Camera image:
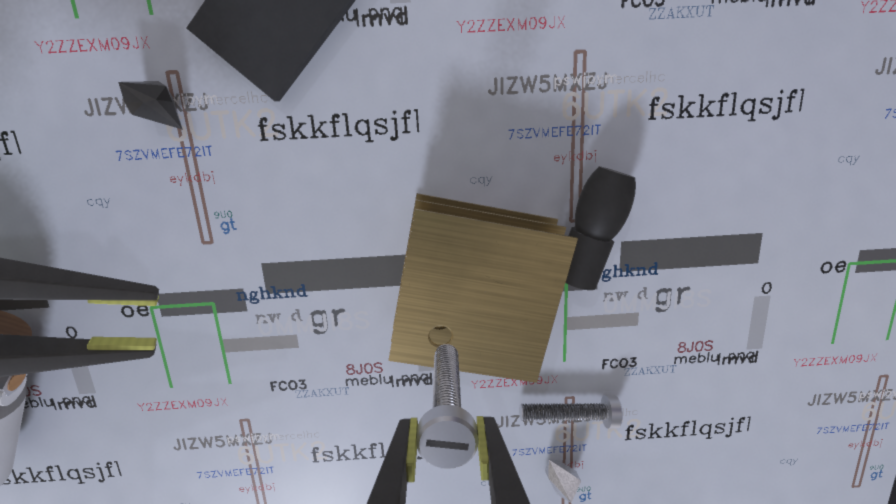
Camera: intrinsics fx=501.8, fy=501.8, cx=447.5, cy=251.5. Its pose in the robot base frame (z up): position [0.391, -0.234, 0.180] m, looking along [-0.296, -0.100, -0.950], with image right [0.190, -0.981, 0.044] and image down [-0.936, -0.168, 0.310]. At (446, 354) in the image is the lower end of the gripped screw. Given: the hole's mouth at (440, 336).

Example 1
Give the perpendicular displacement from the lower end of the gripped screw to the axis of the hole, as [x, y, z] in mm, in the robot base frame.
[-8.9, -0.7, 0.0]
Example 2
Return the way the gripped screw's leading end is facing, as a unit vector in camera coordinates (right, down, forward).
[-0.01, -0.28, 0.96]
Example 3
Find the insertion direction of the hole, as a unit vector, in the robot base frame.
[0.00, 0.00, -1.00]
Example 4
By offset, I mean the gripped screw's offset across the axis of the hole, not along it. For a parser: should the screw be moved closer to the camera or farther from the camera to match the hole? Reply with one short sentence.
It should be moved farther from the camera.
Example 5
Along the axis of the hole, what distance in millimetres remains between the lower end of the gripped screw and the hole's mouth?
29.4 mm
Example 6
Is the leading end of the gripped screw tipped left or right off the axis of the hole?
right
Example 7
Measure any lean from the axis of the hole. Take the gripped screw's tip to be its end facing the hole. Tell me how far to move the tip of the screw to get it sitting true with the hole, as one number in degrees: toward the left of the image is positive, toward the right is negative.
2°
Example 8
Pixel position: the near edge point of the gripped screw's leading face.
(445, 343)
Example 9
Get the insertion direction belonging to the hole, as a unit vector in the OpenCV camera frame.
[-0.04, -0.31, 0.95]
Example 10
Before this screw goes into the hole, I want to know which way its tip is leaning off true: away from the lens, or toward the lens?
Away from the lens
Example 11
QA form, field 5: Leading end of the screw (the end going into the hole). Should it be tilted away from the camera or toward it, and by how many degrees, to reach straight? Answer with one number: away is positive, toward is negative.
-2°
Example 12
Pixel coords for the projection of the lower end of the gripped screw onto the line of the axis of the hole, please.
(443, 377)
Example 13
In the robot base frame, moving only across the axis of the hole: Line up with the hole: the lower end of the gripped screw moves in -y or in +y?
-y
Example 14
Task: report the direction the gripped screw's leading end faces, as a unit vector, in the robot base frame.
[-0.02, -0.04, -1.00]
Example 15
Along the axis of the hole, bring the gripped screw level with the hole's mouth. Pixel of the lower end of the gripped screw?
(443, 315)
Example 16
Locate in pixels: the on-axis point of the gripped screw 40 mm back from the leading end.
(447, 428)
